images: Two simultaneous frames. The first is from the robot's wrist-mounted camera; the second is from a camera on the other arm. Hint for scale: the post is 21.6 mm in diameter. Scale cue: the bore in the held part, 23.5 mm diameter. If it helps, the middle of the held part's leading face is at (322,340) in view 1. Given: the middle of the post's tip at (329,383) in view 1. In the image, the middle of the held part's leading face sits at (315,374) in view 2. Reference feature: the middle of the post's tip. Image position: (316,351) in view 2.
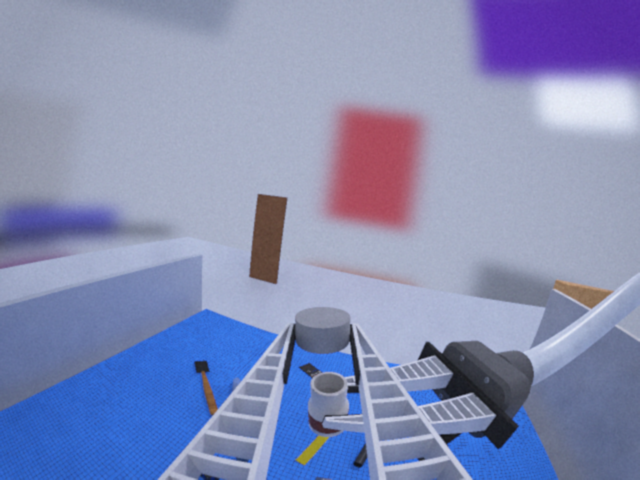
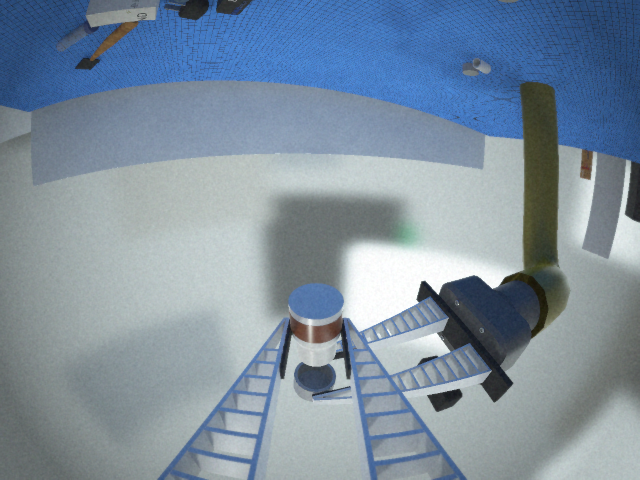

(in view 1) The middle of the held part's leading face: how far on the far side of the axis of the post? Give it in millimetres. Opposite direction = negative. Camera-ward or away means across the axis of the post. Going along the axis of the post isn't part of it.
0.1
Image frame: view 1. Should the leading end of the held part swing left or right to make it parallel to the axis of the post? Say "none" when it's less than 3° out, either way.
none
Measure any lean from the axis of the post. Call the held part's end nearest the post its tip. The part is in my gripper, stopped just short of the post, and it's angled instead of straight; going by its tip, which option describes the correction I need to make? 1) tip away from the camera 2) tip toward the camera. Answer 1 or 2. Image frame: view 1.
1
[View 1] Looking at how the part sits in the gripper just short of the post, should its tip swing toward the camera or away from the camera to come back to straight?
Its tip should swing 5.7° away from the camera.
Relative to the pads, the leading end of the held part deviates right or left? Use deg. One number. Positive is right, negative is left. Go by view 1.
-0.1
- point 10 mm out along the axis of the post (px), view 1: (329,370)
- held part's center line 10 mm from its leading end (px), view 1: (322,323)
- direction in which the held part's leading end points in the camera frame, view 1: [0.00, 1.00, 0.10]
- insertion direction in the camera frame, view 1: [0.00, 0.98, 0.20]
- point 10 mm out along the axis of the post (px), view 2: (316,361)
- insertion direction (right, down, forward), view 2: [0.00, -0.89, -0.46]
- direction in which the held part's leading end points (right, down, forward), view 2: [0.10, -0.89, -0.44]
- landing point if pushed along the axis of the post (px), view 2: (314,346)
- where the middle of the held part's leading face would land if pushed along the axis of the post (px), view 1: (322,382)
